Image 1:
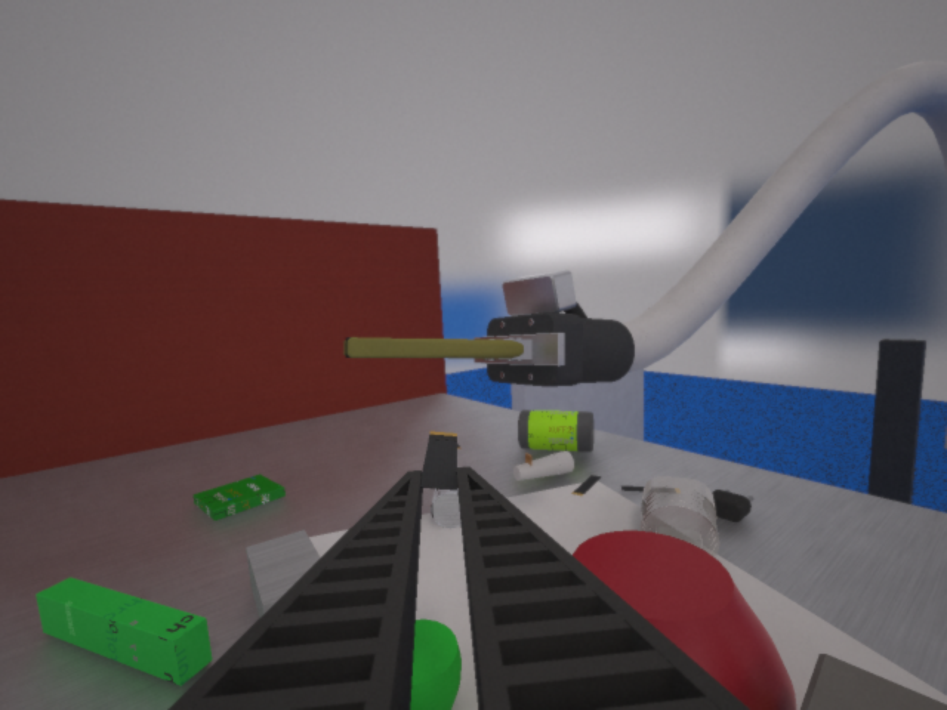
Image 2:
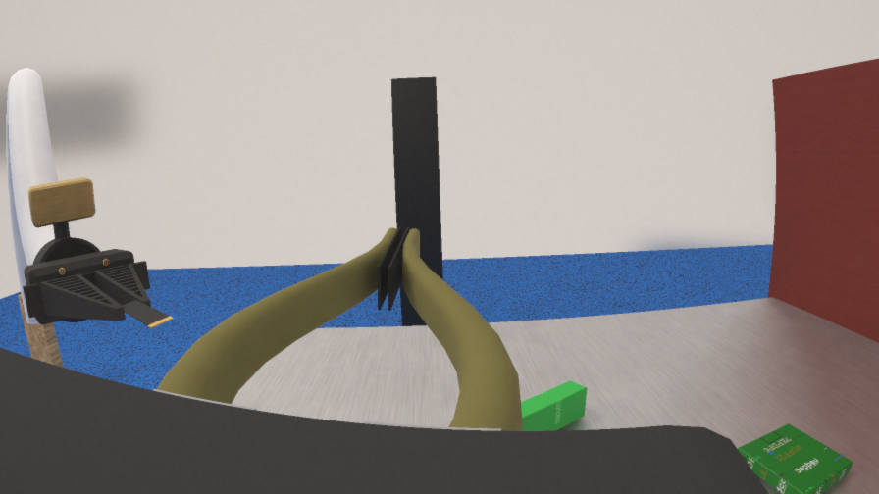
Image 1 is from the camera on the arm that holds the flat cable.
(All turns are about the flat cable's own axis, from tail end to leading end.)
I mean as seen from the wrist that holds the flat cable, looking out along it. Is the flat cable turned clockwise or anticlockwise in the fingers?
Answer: Clockwise
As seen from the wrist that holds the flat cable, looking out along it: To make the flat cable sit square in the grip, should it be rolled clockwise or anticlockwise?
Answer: Anticlockwise
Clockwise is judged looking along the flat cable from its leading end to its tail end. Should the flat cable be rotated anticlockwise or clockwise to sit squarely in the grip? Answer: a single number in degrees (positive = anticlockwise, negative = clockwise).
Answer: -8
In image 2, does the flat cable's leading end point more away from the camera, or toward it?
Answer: Toward
